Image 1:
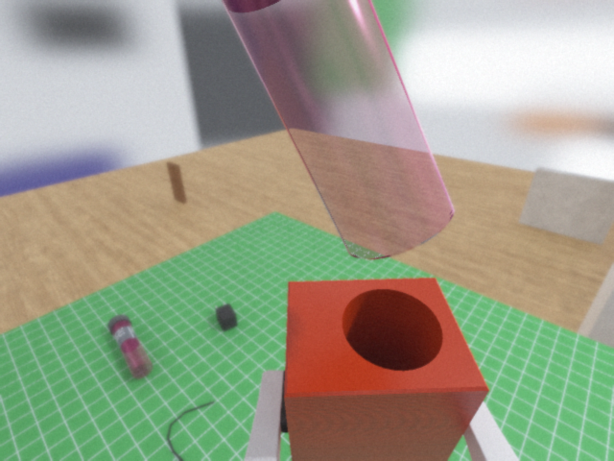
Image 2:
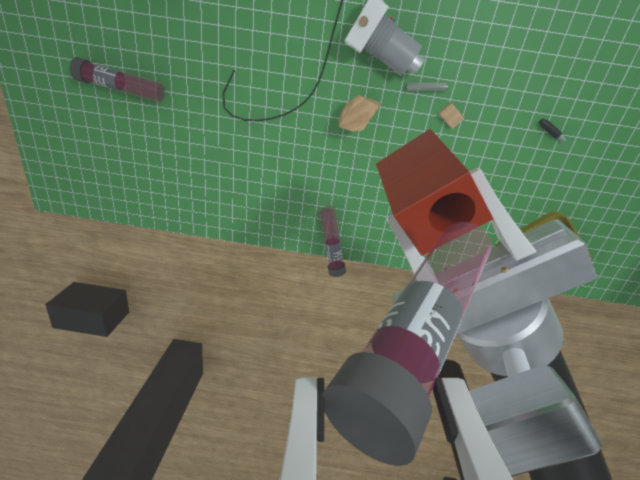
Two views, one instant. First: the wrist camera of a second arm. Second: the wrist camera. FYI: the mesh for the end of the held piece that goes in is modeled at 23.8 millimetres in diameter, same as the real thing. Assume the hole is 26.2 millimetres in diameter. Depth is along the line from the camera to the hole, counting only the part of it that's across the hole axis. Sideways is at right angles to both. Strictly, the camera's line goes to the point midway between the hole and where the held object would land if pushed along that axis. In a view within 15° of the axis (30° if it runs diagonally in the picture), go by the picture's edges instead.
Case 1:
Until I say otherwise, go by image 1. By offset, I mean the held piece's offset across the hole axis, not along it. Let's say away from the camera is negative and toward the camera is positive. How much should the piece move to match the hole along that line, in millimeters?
+0.7 mm
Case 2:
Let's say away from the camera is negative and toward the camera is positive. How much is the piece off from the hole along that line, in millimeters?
-0.7 mm
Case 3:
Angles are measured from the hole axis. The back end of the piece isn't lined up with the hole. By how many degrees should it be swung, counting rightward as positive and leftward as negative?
+31°
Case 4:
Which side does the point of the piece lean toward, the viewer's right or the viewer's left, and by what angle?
The viewer's right, 31°
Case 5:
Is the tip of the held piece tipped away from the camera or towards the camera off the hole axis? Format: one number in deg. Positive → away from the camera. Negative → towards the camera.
-10
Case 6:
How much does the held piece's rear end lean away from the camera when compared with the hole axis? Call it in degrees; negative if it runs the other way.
10
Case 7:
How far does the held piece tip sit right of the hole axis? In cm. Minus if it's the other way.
-0.23
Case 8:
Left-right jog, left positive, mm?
-2.3 mm
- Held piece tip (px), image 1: (399, 232)
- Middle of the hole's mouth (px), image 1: (391, 325)
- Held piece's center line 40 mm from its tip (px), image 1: (316, 49)
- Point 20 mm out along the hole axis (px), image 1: (402, 270)
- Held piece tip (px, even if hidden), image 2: (465, 242)
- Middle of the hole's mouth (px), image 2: (451, 213)
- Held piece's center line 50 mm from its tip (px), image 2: (433, 300)
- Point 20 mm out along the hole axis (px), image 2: (463, 232)
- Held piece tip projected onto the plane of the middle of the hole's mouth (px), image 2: (447, 213)
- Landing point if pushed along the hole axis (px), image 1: (382, 320)
